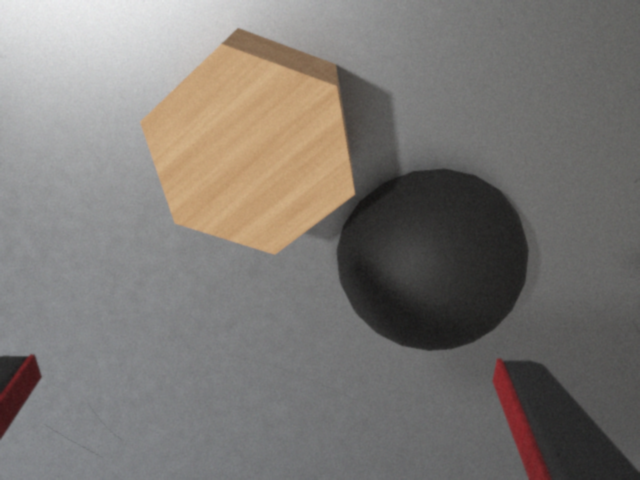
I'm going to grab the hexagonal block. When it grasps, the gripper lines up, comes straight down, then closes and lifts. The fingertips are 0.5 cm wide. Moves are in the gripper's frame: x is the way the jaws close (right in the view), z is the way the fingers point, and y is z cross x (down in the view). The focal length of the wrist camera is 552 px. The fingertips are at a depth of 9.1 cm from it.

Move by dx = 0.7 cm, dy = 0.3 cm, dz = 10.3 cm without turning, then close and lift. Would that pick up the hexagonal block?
No
